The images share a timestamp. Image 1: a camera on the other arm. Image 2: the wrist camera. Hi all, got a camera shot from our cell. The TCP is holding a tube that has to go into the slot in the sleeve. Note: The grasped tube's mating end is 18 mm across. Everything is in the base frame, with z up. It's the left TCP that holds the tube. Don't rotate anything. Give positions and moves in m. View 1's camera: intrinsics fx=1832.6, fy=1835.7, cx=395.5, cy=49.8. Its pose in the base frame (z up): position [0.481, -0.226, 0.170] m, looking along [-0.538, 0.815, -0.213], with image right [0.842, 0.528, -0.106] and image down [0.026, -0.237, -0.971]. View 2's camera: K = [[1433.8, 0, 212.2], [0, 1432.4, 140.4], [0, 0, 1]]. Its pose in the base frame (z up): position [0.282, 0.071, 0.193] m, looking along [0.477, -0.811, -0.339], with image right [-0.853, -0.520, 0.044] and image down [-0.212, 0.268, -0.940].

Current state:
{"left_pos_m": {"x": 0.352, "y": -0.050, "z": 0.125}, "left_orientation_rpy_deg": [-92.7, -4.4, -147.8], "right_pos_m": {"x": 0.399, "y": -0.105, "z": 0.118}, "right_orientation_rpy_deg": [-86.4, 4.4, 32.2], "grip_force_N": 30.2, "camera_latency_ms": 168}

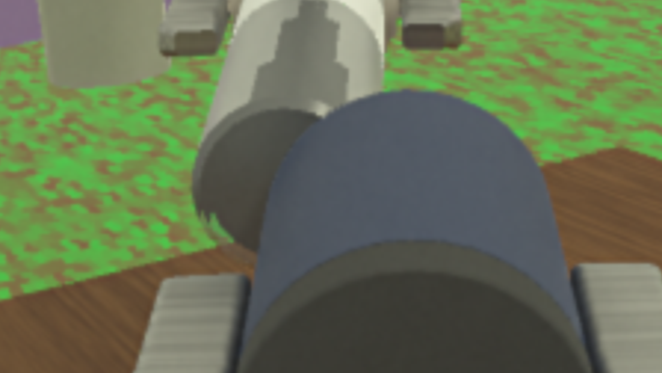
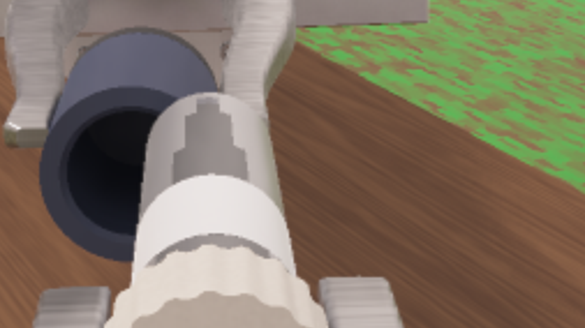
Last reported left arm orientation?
[-92.7, -4.4, -147.8]
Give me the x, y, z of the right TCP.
{"x": 0.399, "y": -0.105, "z": 0.118}
